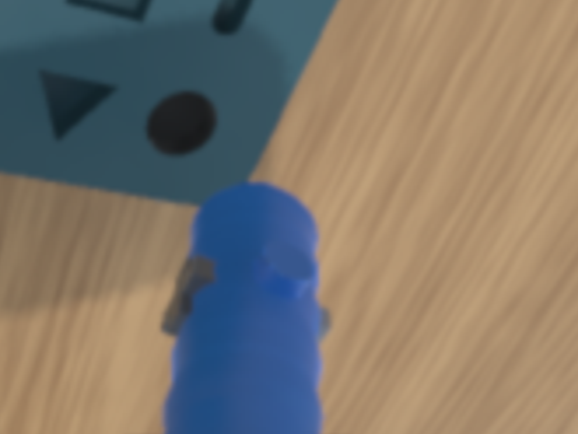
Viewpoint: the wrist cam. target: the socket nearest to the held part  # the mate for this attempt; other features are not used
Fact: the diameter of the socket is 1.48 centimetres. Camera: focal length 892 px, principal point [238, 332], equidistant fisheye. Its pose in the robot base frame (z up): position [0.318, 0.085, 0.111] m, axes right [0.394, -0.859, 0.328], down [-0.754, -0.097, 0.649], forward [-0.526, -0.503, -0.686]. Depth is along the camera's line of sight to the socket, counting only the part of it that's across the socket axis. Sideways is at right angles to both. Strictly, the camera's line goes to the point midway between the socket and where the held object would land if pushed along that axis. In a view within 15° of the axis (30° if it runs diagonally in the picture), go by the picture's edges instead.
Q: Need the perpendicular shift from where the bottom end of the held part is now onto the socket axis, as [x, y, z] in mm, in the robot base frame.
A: [-1.4, 2.7, 0.0]

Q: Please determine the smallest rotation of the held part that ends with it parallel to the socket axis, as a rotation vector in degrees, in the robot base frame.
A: [21, 8, 0]

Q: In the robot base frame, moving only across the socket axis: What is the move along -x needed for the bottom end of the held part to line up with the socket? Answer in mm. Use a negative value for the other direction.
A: 1.4

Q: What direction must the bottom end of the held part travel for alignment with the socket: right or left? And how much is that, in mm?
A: 2.8 mm left

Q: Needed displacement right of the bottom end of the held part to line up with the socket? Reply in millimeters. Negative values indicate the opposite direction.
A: -2.8

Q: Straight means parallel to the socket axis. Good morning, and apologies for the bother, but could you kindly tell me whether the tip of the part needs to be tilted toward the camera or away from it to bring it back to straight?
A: Toward

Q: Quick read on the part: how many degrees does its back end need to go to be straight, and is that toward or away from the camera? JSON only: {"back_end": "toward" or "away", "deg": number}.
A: {"back_end": "away", "deg": 11}
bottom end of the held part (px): [255, 214]
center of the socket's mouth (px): [182, 124]
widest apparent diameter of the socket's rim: 74 px
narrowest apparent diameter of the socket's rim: 61 px
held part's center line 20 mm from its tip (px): [251, 289]
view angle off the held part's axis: 35 degrees
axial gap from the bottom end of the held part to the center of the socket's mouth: 34.3 mm
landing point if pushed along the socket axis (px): [196, 120]
